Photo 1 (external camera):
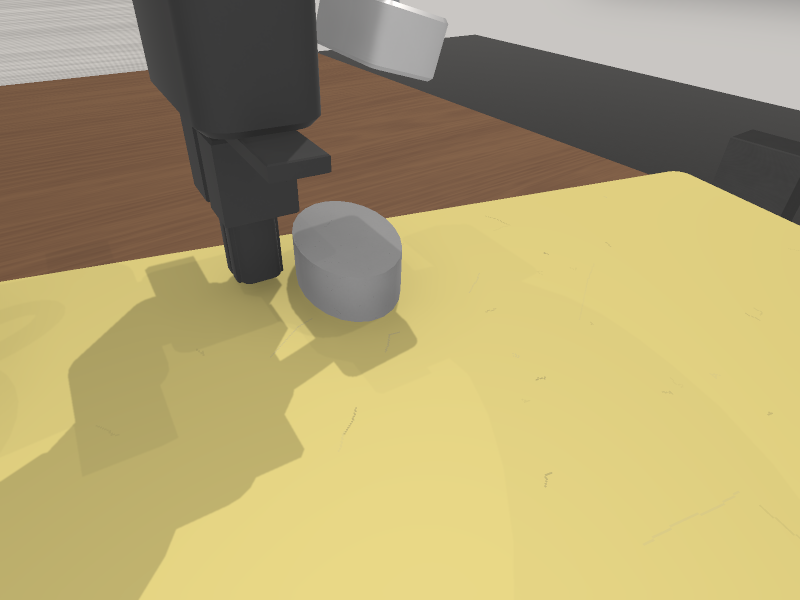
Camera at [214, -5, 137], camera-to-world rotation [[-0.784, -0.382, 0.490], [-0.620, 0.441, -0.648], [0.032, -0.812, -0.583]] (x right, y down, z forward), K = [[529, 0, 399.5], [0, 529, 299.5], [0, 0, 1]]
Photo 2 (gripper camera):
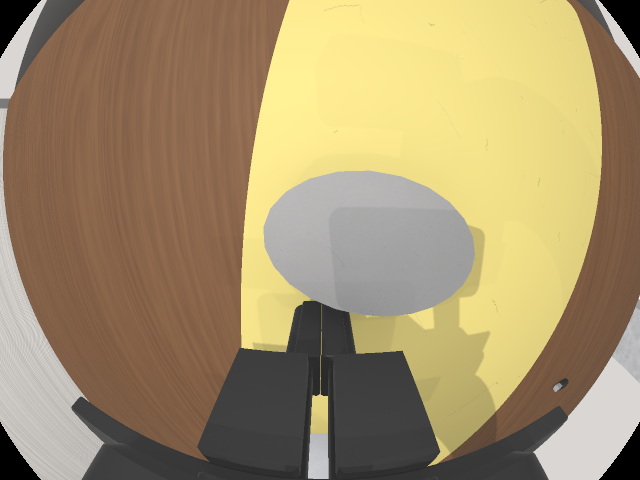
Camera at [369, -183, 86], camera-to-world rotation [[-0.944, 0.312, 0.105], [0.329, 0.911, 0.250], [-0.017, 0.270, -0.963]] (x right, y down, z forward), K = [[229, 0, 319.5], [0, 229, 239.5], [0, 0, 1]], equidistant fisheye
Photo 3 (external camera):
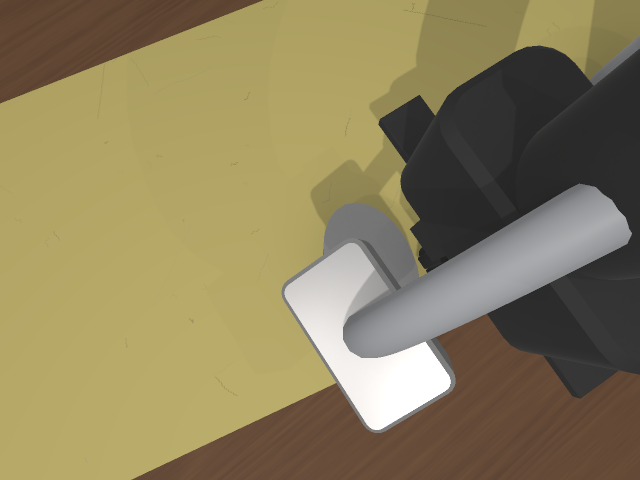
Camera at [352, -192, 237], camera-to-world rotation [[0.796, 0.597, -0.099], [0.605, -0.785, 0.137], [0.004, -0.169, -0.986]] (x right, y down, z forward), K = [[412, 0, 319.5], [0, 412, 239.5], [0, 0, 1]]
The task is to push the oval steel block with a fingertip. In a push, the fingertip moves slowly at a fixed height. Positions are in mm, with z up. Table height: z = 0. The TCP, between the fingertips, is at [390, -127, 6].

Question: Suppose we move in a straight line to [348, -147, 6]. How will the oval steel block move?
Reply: It slides, and turns counterclockwise by about 40° (seen from above).

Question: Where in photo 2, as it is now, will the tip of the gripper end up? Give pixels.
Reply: [406, 251]

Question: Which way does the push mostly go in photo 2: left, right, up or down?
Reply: right

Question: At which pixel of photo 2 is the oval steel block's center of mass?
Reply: [374, 241]

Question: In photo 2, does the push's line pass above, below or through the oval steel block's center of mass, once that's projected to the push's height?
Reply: Below it

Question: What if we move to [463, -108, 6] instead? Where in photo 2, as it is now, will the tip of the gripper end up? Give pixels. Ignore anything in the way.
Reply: [210, 370]
